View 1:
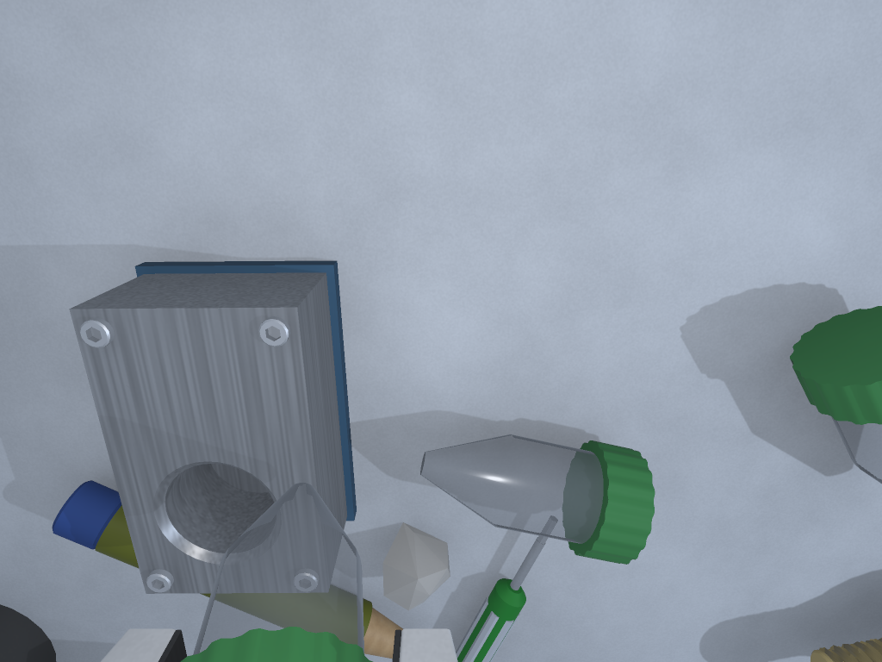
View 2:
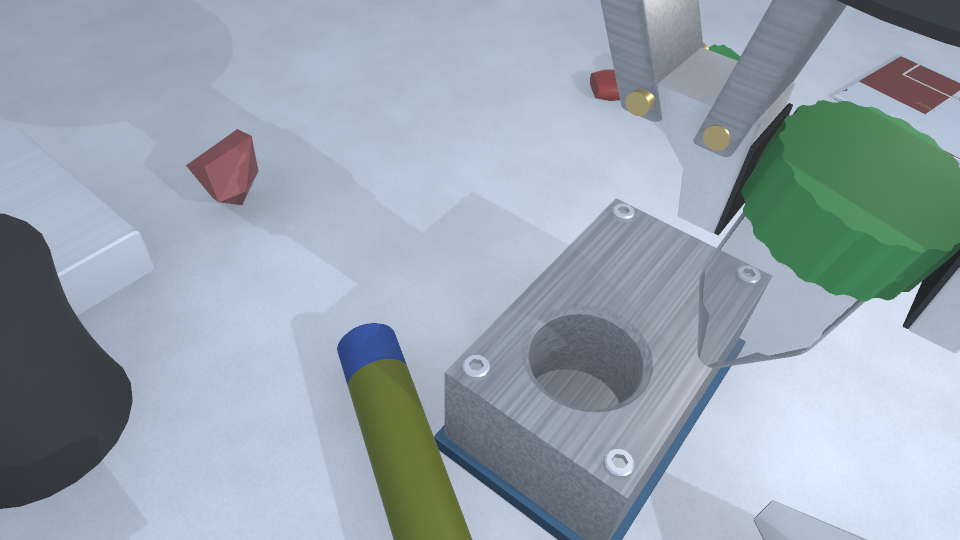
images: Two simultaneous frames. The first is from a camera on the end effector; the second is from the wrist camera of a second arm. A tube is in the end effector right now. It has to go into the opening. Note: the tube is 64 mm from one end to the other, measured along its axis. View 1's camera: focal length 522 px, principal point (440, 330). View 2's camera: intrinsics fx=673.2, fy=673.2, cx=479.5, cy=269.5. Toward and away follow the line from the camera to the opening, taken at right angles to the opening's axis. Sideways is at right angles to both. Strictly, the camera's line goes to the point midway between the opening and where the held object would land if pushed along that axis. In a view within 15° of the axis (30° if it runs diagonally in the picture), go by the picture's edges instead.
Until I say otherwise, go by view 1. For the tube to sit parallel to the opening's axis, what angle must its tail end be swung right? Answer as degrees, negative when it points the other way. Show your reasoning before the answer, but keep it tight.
Tip at (301, 494)
30 mm back along its center line: (288, 598)
If it were straight, that would be at (261, 598)
The difference has a component of 24.3 px right
At about 5.38 px/mm, that's 24.3 / 5.38 = 4.5 mm
Its tail end leans asin(4.5 / 30) = 9° that way, so its tip points left
=> -9

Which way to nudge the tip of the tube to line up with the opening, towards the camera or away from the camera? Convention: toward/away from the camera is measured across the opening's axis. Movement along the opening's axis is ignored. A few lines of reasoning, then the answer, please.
View 1: tip at (301, 494), opening at (217, 515)
View 2: tip at (711, 355), opening at (587, 354)
Let g be the gap along the axis, d the offset away from view 1's camera, and s the offset to the right in view 1
s ≈ 16.3 mm
In view 1 it looks -11.6 mm out along the axis: 0.7 g + 0.71 d - 0.05 s = -11.6
In view 2 it looks 7.9 mm out along the axis: 0.6 g - 0.54 d - 0.59 s = 7.9
Solving: g = 8.2 mm, d = -23.3 mm
=> Away
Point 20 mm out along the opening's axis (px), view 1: (182, 575)
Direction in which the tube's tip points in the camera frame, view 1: [-0.16, -0.36, 0.92]
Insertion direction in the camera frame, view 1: [0.00, -0.35, 0.94]
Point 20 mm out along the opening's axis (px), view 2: (600, 304)
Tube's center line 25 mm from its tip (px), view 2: (762, 298)
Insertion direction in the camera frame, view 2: [-0.04, 0.67, 0.74]
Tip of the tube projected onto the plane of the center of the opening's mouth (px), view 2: (701, 374)
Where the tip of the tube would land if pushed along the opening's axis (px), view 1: (310, 473)

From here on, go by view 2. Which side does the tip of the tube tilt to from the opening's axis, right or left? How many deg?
9° left

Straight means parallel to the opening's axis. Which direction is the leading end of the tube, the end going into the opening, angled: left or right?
left
